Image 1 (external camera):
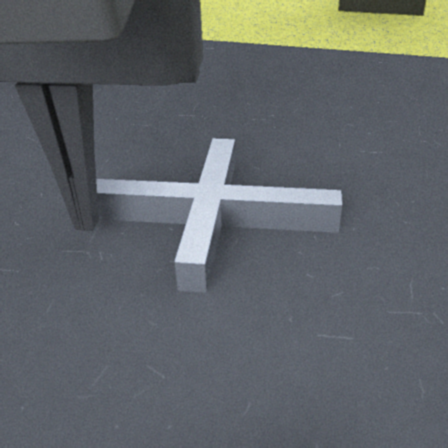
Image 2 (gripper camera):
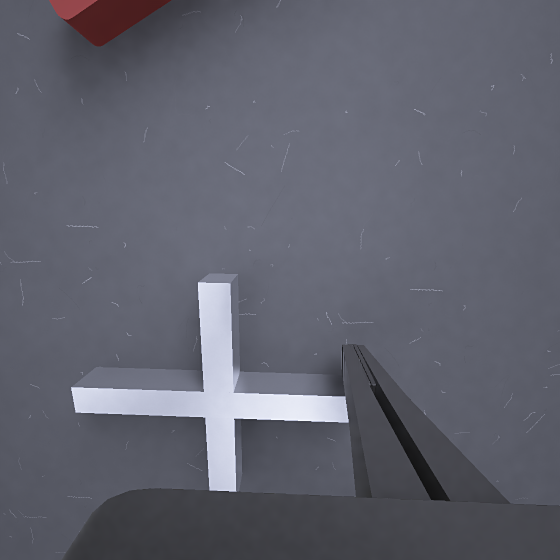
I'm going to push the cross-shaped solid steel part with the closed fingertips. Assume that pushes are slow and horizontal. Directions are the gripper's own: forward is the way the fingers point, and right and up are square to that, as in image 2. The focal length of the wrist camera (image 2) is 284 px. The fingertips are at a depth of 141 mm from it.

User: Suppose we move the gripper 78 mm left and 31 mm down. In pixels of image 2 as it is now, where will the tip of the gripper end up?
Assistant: [199, 401]

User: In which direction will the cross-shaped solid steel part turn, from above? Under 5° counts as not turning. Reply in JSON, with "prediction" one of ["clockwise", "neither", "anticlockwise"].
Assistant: {"prediction": "neither"}

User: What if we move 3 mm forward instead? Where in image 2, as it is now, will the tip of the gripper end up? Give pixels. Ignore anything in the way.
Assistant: [350, 350]
